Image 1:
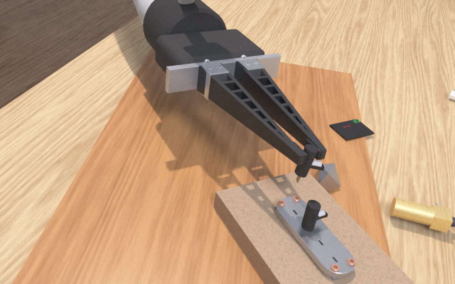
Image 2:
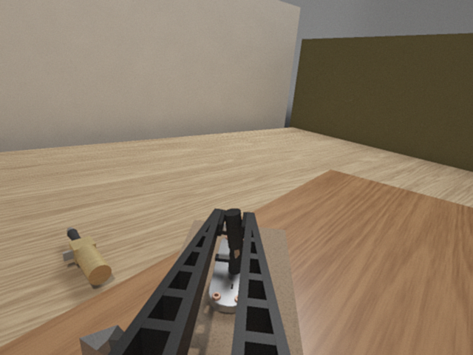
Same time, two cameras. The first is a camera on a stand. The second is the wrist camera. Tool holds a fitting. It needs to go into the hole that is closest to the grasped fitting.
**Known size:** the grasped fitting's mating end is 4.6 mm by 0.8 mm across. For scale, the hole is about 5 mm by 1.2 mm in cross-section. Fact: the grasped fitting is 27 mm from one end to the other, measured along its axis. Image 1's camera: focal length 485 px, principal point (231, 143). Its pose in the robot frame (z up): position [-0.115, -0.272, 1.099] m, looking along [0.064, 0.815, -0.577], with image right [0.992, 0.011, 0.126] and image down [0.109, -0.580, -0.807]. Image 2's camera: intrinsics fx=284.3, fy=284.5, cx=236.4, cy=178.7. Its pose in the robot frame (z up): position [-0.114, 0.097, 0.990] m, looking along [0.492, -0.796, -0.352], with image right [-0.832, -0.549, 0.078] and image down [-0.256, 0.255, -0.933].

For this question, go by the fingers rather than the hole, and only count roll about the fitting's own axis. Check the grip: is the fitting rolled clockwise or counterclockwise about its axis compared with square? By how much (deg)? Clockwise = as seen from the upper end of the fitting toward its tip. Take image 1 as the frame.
Unclear from this view: probably between 55° clockwise and 19° clockwise. A closer look or another angle would help.
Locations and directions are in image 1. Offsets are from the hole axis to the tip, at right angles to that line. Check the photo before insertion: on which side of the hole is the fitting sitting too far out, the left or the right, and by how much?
The left, 4.2 mm
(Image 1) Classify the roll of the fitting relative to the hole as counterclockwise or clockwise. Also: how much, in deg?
Unclear from this view: somewhere between 55° clockwise and 19° clockwise. I'd look again from closer, or from another side.
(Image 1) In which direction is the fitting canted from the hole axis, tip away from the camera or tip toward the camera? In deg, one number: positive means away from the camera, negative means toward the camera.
-7
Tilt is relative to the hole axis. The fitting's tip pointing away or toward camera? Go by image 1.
toward
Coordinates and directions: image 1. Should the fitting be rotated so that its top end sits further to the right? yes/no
no
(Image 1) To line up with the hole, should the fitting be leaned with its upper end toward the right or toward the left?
Its upper end should be leaned toward the left.
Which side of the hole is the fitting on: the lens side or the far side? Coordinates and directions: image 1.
the far side
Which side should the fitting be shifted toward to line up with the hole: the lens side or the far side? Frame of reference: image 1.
the lens side
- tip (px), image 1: (297, 181)
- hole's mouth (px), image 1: (295, 211)
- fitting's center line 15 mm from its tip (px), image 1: (304, 163)
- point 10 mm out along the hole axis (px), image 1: (297, 201)
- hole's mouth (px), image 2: (232, 286)
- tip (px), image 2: (237, 256)
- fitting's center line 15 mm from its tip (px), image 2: (234, 232)
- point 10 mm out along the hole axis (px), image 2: (233, 272)
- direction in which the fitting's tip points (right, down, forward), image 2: [0.09, 0.94, 0.33]
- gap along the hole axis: 25.2 mm
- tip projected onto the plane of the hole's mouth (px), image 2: (233, 291)
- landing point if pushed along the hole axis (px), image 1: (289, 208)
